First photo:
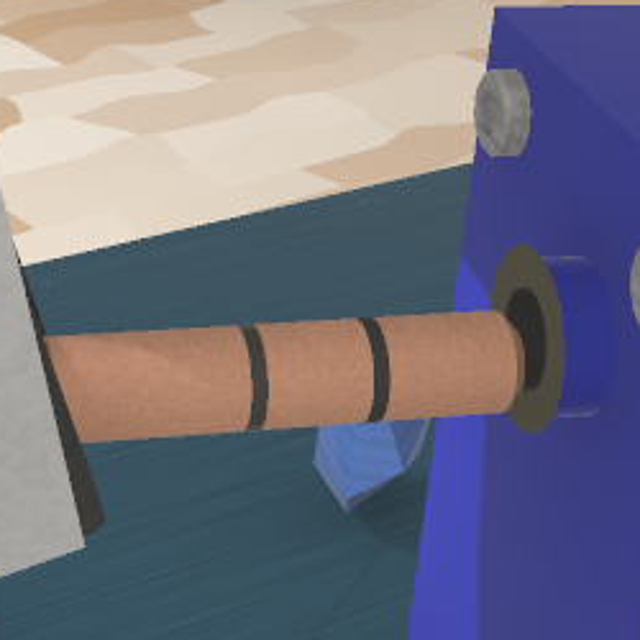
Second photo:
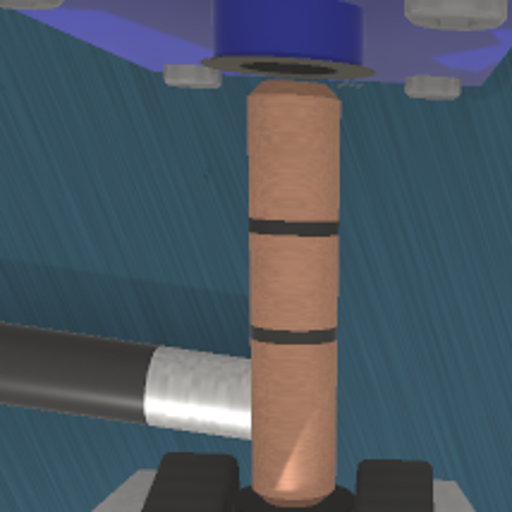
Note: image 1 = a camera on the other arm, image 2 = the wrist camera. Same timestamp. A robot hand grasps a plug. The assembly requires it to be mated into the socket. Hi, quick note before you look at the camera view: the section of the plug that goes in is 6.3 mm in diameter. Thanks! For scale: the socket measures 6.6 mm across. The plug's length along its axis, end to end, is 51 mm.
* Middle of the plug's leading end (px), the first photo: (511, 360)
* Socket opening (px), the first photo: (525, 338)
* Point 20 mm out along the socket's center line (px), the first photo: (211, 357)
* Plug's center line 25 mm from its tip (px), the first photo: (115, 386)
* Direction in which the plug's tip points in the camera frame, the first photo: [0.97, -0.05, 0.23]
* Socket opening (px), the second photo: (289, 68)
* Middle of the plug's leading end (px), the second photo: (294, 83)
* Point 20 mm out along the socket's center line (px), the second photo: (288, 363)
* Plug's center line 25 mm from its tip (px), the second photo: (294, 435)
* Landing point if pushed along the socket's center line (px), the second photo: (294, 70)
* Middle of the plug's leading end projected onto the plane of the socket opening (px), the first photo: (523, 359)
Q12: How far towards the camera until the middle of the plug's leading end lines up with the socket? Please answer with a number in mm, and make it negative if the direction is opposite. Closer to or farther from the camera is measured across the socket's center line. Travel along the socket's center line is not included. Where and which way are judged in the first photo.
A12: +0.5
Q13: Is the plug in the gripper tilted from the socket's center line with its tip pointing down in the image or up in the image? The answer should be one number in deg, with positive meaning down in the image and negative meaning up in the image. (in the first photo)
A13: -0.2
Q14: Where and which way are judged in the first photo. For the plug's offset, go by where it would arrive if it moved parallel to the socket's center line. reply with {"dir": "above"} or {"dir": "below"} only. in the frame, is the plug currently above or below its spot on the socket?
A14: {"dir": "below"}
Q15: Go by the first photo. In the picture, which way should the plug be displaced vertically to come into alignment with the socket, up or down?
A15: Up
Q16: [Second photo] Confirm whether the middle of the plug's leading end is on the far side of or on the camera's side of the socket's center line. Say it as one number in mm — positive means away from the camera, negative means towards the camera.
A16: +1.3
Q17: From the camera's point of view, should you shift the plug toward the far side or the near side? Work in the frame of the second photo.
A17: The near side
